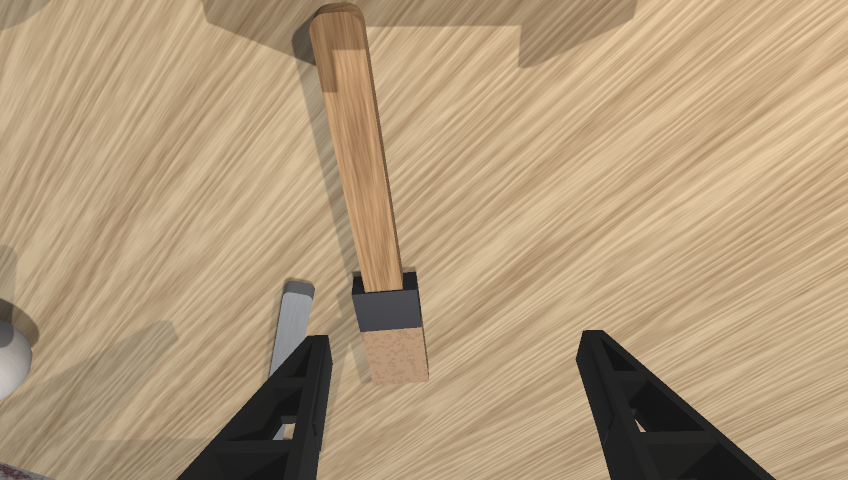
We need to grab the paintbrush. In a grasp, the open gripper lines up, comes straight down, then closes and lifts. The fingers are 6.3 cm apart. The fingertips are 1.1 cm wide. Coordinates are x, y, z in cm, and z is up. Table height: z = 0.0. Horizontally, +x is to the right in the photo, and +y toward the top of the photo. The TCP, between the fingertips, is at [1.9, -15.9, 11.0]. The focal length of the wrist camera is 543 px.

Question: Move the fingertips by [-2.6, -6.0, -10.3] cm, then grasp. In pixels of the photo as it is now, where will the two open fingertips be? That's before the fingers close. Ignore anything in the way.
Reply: [313, 265] and [448, 263]

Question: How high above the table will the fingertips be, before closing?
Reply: 0.7 cm

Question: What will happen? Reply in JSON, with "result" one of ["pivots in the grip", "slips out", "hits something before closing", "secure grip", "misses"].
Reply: {"result": "secure grip"}
